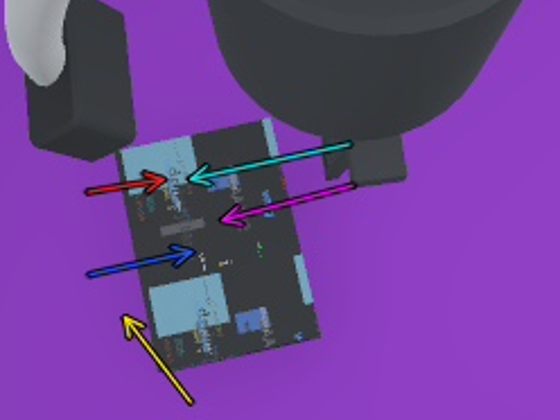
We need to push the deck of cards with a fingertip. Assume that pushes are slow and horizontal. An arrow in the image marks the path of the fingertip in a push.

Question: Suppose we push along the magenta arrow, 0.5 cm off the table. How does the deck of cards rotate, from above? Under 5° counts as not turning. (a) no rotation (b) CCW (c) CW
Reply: b

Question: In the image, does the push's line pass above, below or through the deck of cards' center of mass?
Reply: Above it

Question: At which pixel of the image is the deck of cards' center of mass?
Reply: (218, 246)

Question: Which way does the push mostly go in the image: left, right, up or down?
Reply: left
